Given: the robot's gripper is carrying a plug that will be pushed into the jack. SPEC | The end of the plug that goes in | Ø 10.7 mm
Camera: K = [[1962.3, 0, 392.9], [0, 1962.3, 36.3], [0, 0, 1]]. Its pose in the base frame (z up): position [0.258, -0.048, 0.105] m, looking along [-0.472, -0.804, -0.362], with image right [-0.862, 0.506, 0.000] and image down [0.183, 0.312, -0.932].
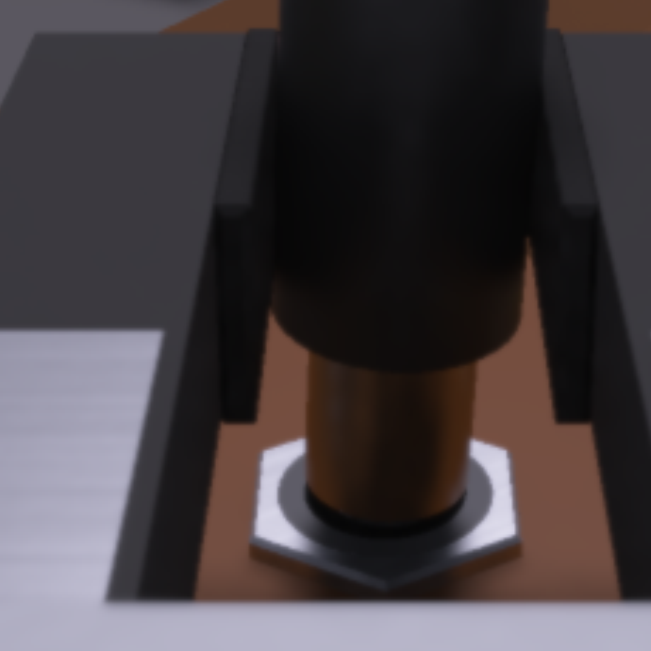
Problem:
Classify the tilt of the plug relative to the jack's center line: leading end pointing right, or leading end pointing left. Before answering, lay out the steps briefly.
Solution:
Leading end at [385, 491]
30 mm back along its center line: [409, 69]
If it were straight, that would be at [384, 62]
The difference has a component of 25.3 px right
At about 16.89 px/mm, that's 25.3 / 16.89 = 1.5 mm
Its upper end leans asin(1.5 / 30) = 3° that way, so its leading end points left
Final answer: left

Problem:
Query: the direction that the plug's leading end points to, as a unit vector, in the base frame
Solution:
[0.03, -0.05, -1.00]

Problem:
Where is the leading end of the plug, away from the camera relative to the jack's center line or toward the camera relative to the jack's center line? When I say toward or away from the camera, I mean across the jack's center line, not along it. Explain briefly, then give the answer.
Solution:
Leading end at [385, 491], jack at [385, 491]
Gap along the axis ≈ 2.3 mm
Pushed straight in, it lands at [385, 520]
Its miss has a component of 29.2 px toward the camera
Scale that way ≈ 8.84 px/mm
Offset = 29.2 / 8.84 = 3.3 mm
Final answer: toward

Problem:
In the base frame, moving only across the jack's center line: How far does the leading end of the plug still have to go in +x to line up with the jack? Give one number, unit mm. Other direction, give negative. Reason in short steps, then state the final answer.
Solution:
Move right ≈ 0.0 mm, along [-0.86, 0.50, 0.00]
Move away from the camera ≈ 3.3 mm, along [-0.50, -0.86, 0.00]
x: 0.0 × -0.86 + 3.3 × -0.5 = -1.6 mm
Final answer: -1.6

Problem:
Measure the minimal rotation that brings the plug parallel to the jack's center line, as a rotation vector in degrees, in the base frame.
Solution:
[3, 2, 0]

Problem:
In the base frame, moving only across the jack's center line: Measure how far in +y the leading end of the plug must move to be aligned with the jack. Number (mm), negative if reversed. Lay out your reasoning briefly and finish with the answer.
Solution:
Move right ≈ 0.0 mm, along [-0.86, 0.50, 0.00]
Move away from the camera ≈ 3.3 mm, along [-0.50, -0.86, 0.00]
y: 0.0 × 0.5 + 3.3 × -0.86 = -2.8 mm
Final answer: -2.8

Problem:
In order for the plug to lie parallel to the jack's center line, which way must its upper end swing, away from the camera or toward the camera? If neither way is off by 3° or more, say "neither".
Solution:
neither

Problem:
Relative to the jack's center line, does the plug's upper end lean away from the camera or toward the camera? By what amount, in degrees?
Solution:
2° toward

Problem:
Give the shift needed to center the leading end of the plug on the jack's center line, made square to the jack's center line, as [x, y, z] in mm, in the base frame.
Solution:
[-1.7, -2.9, 0.0]

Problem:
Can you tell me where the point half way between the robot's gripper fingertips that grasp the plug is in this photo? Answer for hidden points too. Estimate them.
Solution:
[403, 120]

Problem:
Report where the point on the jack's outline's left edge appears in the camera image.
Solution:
[304, 491]

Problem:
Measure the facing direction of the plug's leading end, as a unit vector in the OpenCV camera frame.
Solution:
[-0.05, 0.92, 0.39]

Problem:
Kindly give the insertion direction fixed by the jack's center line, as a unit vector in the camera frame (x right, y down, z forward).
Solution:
[0.00, 0.93, 0.36]

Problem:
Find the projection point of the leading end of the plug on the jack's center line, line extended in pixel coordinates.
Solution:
[385, 462]

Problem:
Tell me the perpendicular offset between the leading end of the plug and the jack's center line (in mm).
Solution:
3.3
